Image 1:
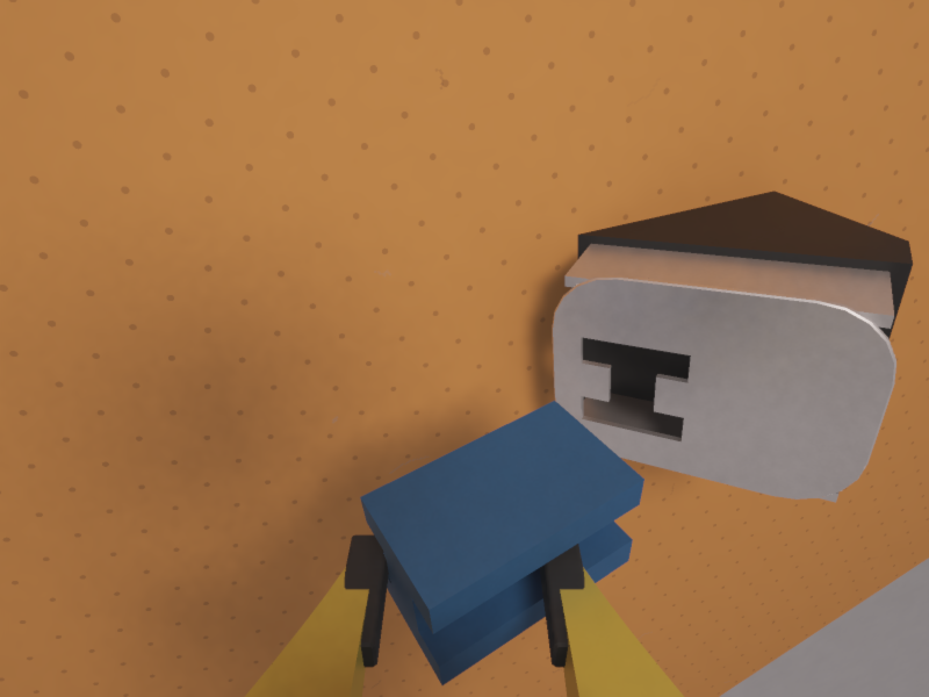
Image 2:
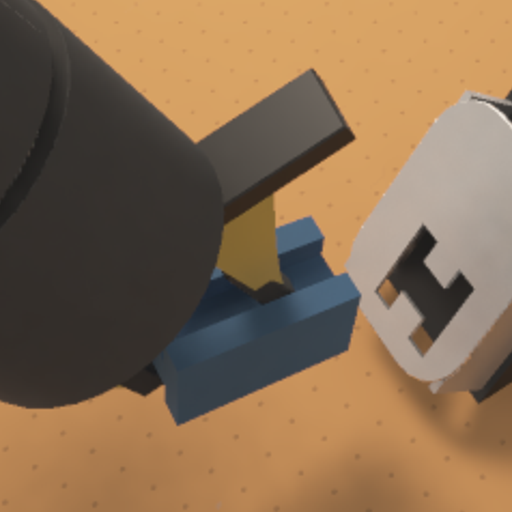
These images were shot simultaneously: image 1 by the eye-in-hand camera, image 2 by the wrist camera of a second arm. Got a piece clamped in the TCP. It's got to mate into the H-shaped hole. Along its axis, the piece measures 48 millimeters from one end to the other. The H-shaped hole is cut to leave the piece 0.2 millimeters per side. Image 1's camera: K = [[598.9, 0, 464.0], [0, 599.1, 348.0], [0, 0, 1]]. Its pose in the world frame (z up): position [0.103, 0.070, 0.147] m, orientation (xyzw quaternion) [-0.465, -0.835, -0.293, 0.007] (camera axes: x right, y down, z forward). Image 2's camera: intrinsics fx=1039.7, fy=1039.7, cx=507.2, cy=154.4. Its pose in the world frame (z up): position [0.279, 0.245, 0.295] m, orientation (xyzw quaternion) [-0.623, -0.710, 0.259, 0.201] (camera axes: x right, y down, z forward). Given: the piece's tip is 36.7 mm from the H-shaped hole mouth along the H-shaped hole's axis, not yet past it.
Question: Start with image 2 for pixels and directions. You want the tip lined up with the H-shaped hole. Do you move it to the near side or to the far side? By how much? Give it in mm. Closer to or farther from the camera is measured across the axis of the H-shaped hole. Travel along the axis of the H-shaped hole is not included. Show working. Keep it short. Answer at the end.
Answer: Image 2: tip at (329, 283), H-shaped hole at (422, 290)
Image 1: tip at (591, 479), H-shaped hole at (631, 389)
Let g be the gap along the axis, d the offset away from image 2's camera, and s the offset downward in image 2
s ≈ -1.3 mm
In image 2 it looks 24.6 mm out along the axis: 0.67 g + 0.74 d = 24.6
In image 1 it looks 21.8 mm out along the axis: 0.62 g - 0.39 d + 0.68 s = 21.8
Solving: g = 36.6 mm, d = 0.1 mm
Answer: near side, 0.1 mm

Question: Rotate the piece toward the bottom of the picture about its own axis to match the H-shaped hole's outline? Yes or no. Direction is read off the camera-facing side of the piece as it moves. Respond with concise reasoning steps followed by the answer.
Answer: Across its tip, its midline runs from (306, 245) to (354, 323)
Matched to the H-shaped hole, that would run from (305, 248) to (355, 320)
So it's rolled about 6° toward the bottom of the picture
Answer: no

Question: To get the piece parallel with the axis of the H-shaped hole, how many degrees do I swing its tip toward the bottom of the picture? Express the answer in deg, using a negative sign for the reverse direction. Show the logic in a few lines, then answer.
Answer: Tip at (329, 283)
30 mm back along its center line: (223, 326)
If it were straight, that would be at (238, 281)
The difference has a component of 46.0 px toward the bottom of the picture
At about 4.1 px/mm, that's 46.0 / 4.1 = 11.2 mm
Its rear end leans asin(11.2 / 30) = 22° that way, so its tip points toward the top of the picture
Answer: +22

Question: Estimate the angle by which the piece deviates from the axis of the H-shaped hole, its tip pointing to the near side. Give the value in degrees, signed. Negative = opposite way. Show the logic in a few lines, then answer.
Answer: If it were straight, the piece would be seen about 47° from end-on
It's seen about 70° from end-on
Its rear end leans 70 - 47 = 23° to the far side, so its tip points to the near side
Answer: +23

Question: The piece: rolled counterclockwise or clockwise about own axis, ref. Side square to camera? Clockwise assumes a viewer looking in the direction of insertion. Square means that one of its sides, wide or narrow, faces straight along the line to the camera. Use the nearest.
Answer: counterclockwise
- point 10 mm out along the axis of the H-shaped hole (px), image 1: (621, 411)
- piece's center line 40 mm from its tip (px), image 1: (435, 570)
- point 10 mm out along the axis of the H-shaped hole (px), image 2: (399, 289)
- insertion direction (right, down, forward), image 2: [0.61, 0.11, 0.79]
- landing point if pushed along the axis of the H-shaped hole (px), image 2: (422, 285)
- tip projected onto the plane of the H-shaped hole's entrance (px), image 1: (634, 387)
